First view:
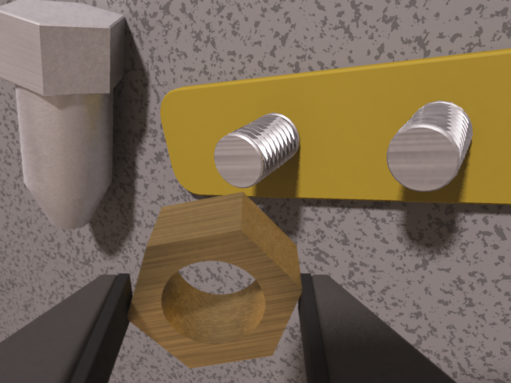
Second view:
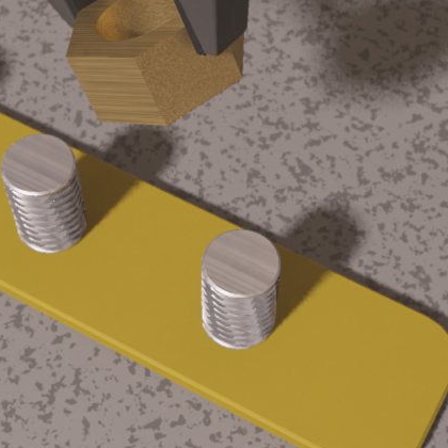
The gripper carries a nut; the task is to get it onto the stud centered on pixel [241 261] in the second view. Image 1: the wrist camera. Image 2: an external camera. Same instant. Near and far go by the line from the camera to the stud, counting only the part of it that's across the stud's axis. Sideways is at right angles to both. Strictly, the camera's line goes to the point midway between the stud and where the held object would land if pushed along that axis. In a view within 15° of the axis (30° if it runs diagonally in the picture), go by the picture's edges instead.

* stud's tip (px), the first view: (237, 162)
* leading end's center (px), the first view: (219, 258)
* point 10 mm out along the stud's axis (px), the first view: (216, 174)
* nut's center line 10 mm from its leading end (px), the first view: (215, 290)
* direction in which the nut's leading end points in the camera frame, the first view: [0.00, -0.43, 0.90]
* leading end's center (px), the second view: (173, 77)
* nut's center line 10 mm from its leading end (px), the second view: (150, 28)
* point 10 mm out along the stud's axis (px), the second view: (242, 235)
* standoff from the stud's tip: 38.6 mm
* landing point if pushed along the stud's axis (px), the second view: (178, 199)
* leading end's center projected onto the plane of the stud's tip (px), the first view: (301, 185)
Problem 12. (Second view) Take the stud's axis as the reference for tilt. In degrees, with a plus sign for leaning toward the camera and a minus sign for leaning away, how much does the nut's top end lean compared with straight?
-20°
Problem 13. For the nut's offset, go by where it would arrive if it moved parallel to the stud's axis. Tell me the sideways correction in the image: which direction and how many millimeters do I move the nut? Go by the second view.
Right, 12.6 mm
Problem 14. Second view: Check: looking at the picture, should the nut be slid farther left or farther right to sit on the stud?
Farther right
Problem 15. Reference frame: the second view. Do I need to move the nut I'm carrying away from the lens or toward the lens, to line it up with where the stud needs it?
I need to move it toward the lens.
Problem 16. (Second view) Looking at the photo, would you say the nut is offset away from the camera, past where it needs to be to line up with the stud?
Yes
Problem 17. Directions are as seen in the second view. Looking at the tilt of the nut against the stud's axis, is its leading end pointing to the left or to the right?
right
